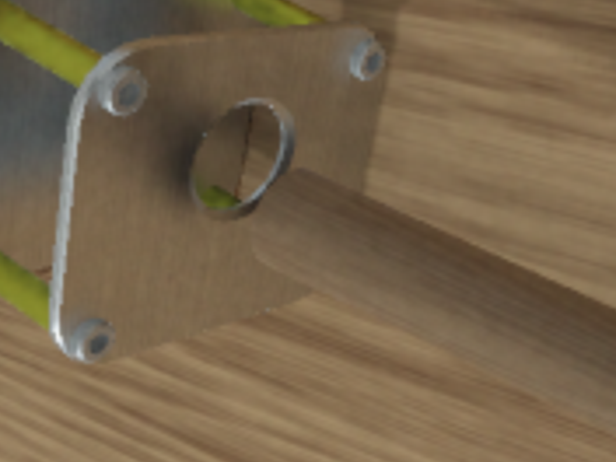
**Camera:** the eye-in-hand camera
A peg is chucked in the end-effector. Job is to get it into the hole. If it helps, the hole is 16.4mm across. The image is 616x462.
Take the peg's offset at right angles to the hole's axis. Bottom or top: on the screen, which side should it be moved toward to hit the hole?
top

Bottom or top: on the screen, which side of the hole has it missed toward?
bottom

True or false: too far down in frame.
True

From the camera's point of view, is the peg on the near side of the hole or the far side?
The far side.

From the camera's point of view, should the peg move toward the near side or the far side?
Toward the near side.

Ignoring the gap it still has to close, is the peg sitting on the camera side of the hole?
No

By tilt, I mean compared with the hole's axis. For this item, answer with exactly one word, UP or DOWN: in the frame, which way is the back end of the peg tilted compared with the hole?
UP
